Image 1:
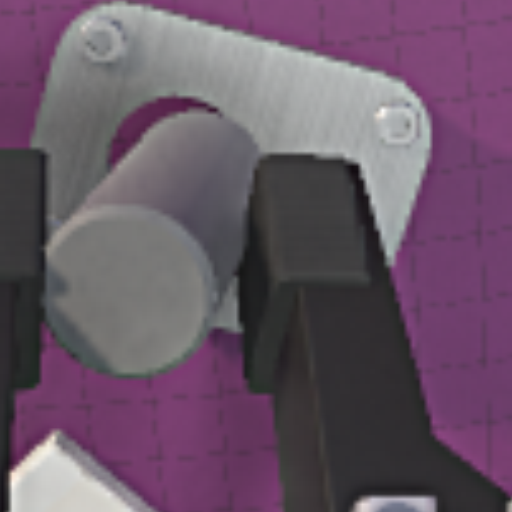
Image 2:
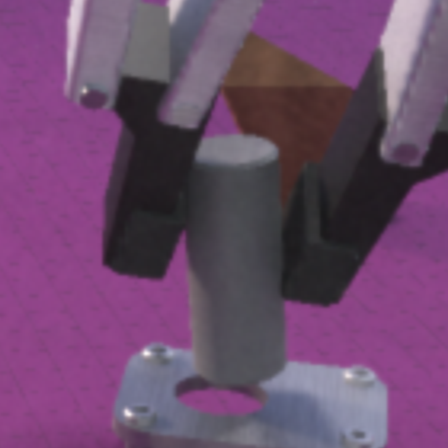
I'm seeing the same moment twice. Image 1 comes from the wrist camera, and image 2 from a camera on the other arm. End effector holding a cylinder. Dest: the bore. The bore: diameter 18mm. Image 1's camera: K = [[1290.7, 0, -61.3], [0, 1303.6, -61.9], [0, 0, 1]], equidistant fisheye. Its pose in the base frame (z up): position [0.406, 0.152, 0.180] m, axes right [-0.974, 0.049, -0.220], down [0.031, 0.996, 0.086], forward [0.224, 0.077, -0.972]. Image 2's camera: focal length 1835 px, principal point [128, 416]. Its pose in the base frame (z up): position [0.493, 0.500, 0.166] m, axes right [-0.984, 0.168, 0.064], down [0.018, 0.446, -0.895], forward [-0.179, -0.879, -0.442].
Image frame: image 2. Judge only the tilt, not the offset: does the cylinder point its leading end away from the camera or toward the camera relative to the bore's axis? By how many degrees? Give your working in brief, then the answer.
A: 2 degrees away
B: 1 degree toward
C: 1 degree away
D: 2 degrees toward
If it were straight, the cylinder would be seen about 66° from end-on
It's seen about 64° from end-on
Its tail end leans 66 - 64 = 2° toward the camera, so its leading end points away from the camera
Answer: A

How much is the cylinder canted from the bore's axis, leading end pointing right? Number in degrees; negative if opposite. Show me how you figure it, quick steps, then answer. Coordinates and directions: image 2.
Leading end at [240, 367]
30 mm back along its center line: [232, 218]
If it were straight, that would be at [255, 217]
The difference has a component of 22.9 px left
At about 5.53 px/mm, that's 22.9 / 5.53 = 4.1 mm
Its tail end leans asin(4.1 / 30) = 8° that way, so its leading end points right
Answer: 8

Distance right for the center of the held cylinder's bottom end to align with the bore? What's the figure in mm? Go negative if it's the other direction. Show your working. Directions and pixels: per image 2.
Leading end at [240, 367], bore at [221, 393]
Gap along the axis ≈ 5.7 mm
Pushed straight in, it lands at [237, 394]
Its miss has a component of 16.8 px right
Scale that way ≈ 5.28 px/mm
Offset = 16.8 / 5.28 = 3.2 mm
Answer: -3.2

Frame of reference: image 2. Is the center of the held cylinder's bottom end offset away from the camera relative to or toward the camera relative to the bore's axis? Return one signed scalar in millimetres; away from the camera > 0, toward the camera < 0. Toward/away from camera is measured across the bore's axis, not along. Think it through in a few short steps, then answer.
Image 2: leading end at [240, 367], bore at [221, 393]
Image 1: leading end at [199, 178], bore at [176, 164]
Let g be the gap along the axis, d the offset away from image 2's camera, and s the offset to the right in image 2
s ≈ 3.2 mm
In image 2 it looks 5.4 mm out along the axis: 0.9 g + 0.43 d = 5.4
In image 1 it looks 1.3 mm out along the axis: 0.26 g - 0.96 d + 0.08 s = 1.3
Solving: g = 5.8 mm, d = 0.5 mm
Answer: 0.5
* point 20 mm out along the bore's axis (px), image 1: [168, 209]
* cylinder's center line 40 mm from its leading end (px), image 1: [130, 286]
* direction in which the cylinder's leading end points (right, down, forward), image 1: [0.36, -0.08, 0.93]
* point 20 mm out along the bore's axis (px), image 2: [230, 296]
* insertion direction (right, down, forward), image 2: [-0.06, 0.89, 0.44]
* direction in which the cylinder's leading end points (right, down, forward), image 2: [0.08, 0.89, 0.46]
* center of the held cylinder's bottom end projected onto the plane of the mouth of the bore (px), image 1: [200, 166]
